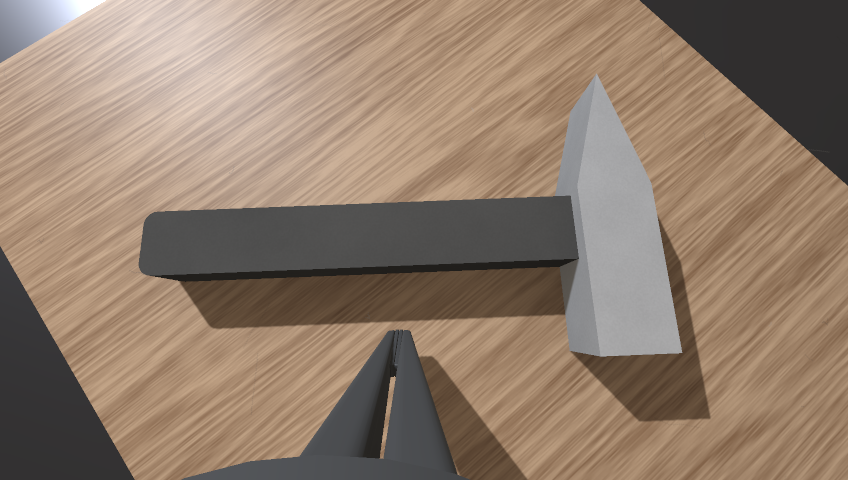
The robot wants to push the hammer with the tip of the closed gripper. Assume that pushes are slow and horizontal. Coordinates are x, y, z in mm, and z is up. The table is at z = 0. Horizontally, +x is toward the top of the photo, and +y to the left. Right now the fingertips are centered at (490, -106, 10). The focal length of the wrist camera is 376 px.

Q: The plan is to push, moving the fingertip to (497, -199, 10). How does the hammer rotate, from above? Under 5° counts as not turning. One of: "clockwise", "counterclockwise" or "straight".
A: counterclockwise

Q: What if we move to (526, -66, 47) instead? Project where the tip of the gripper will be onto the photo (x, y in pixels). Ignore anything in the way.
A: (265, 220)

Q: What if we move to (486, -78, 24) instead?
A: (319, 348)

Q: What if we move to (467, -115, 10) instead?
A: (424, 396)
